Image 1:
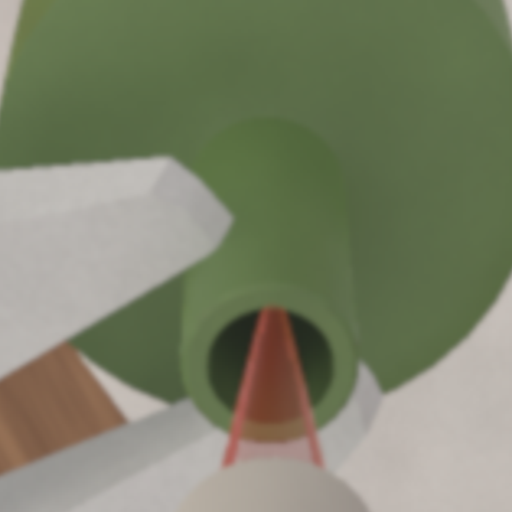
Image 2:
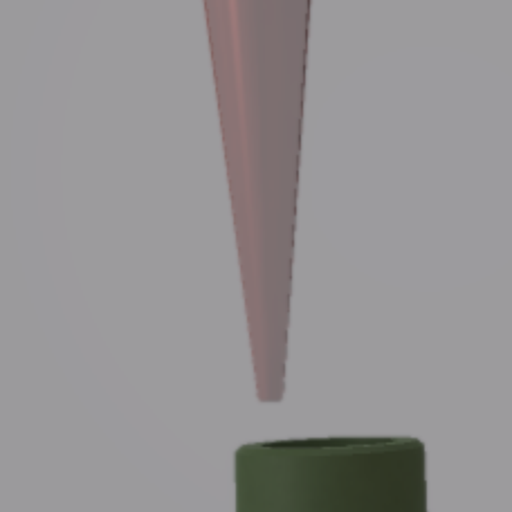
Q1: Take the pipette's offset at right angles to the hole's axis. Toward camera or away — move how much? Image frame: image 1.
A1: 5 mm away from the camera.
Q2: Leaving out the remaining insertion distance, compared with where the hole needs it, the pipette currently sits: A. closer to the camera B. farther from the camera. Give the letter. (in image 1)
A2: A
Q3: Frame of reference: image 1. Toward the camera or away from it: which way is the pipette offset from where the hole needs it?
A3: Toward
